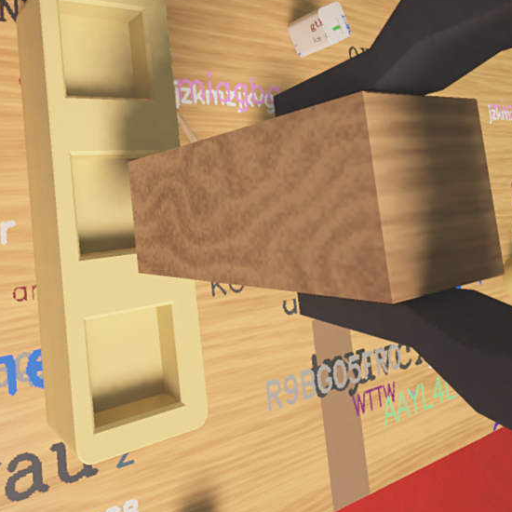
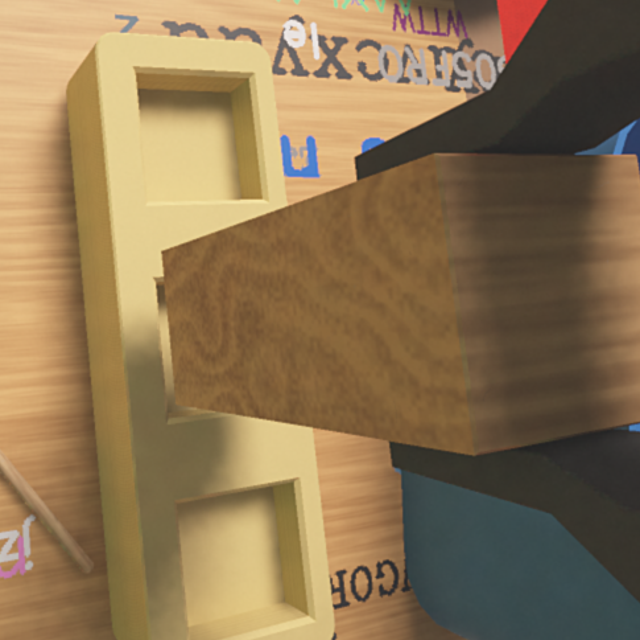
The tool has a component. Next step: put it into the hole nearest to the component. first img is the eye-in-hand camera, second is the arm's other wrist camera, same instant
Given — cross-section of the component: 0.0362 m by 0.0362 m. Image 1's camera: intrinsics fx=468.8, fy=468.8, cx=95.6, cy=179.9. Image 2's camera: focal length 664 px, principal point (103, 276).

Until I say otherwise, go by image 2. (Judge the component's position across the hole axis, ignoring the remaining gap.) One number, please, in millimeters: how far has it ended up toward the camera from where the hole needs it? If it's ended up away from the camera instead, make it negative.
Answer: +9.1 mm

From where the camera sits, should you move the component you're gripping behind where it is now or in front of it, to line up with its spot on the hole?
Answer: Behind

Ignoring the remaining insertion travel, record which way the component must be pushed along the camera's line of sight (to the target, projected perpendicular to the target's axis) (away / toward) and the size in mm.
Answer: Away, 9.1 mm

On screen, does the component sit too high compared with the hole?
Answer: Yes

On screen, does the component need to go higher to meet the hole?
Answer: No

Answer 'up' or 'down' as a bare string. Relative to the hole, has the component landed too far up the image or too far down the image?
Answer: up
